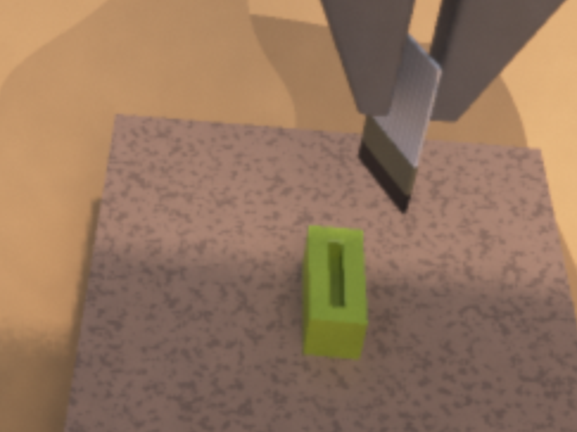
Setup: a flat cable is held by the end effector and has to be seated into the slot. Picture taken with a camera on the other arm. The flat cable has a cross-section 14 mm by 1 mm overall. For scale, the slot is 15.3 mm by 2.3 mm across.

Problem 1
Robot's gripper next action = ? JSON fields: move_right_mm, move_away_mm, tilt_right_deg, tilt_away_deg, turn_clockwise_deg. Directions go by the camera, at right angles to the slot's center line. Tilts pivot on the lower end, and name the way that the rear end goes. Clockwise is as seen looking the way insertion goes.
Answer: {"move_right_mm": -4.2, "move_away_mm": -4.6, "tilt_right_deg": -1, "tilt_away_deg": 2, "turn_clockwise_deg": 28}
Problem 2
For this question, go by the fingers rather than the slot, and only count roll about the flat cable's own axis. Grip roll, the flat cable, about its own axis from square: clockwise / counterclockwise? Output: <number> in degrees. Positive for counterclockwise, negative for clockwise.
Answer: 28.1
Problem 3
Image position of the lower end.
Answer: (381, 184)
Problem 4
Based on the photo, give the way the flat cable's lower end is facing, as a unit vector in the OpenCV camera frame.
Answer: [-0.02, 0.71, 0.71]
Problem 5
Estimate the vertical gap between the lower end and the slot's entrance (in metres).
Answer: 0.0170
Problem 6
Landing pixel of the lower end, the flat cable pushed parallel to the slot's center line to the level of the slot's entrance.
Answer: (365, 259)
